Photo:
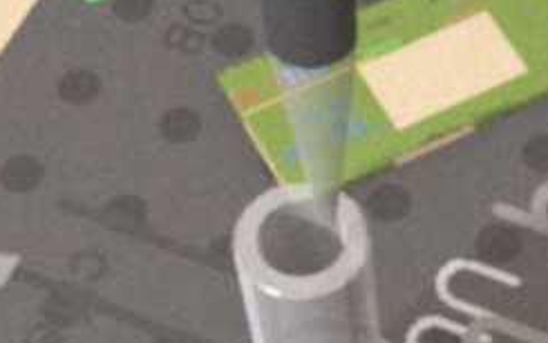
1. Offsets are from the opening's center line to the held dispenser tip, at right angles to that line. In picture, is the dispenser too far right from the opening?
Yes
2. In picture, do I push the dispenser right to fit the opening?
No
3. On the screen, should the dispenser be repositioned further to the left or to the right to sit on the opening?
It should be repositioned further to the left.
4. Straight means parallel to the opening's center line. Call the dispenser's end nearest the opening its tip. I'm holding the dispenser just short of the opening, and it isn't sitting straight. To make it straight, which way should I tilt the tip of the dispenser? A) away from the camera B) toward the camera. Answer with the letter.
A
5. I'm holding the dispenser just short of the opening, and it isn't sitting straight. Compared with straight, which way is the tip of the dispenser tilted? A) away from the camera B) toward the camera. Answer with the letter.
B
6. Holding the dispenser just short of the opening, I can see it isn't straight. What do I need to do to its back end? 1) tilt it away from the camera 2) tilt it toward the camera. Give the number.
2
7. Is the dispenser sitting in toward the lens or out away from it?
in
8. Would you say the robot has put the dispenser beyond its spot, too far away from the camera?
No
